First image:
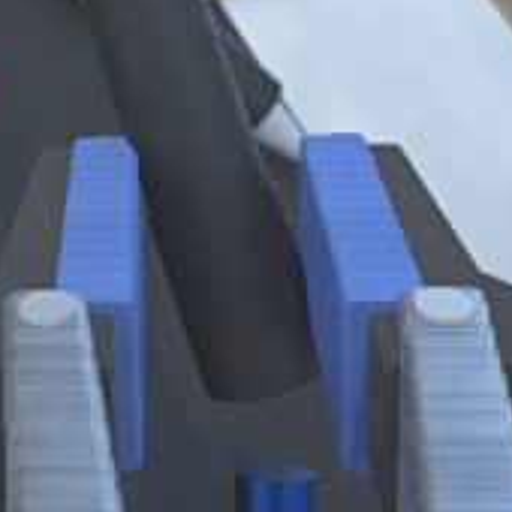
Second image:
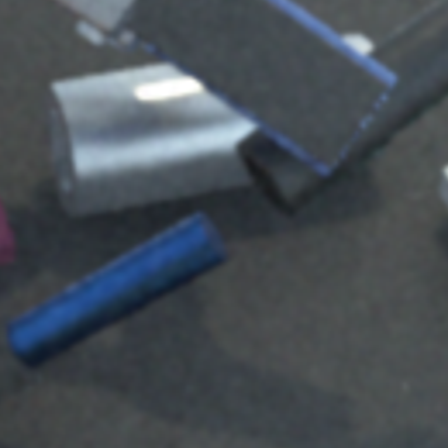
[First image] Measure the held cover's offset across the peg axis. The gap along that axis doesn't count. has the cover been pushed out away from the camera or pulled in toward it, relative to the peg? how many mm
pulled in toward the camera, 4.1 mm
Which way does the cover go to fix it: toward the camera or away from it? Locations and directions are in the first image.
Away from the camera, 4.1 mm.
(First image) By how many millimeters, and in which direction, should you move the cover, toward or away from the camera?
4.1 mm away from the camera
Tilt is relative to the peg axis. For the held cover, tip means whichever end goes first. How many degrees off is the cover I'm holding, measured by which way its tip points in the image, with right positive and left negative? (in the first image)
19°
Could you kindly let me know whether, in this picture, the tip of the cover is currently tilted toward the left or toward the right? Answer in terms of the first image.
The tip is tilted toward the right.
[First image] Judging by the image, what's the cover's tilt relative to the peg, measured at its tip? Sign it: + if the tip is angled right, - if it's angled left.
19°
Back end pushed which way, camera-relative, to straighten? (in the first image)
Away from the camera.
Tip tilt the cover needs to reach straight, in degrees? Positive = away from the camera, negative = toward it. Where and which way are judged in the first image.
-9°
